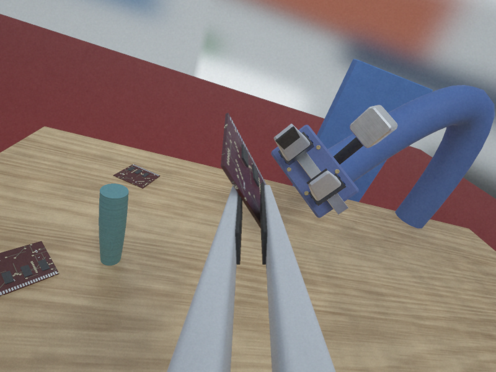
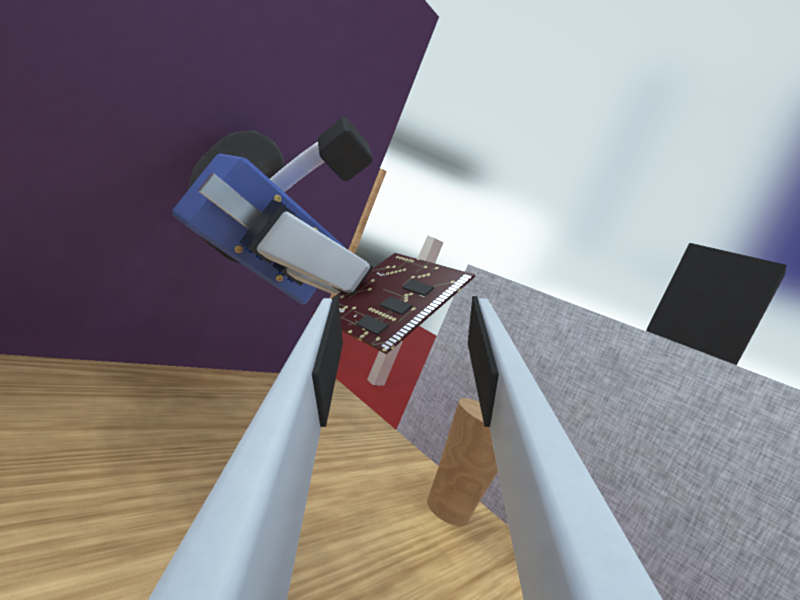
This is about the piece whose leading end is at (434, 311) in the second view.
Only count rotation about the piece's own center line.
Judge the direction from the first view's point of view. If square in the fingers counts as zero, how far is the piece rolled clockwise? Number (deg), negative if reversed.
-25
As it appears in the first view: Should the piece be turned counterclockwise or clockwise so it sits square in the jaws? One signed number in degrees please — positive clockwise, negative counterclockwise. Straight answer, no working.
25
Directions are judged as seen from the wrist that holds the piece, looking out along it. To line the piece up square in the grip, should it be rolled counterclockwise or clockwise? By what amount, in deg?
Clockwise, 25°
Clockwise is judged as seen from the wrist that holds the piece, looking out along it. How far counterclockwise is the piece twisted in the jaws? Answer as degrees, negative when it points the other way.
25
